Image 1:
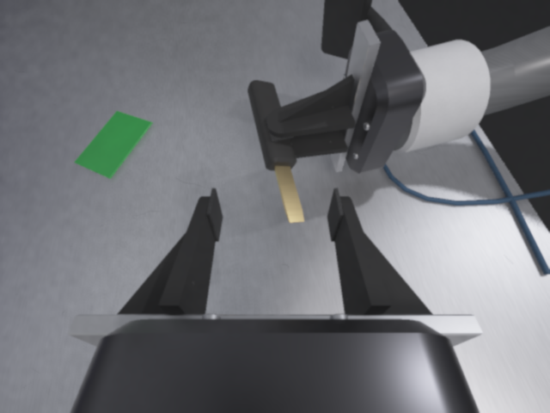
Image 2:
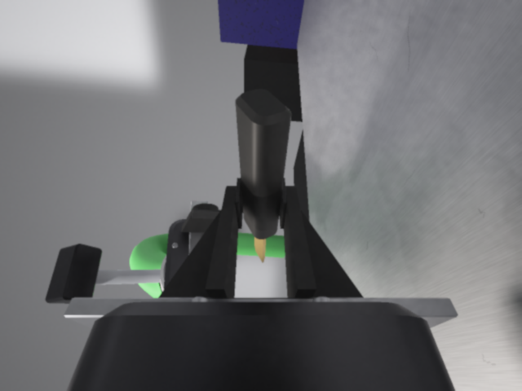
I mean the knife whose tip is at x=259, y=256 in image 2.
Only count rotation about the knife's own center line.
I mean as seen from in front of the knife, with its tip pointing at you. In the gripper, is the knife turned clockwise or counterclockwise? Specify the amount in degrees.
Clockwise, 28°
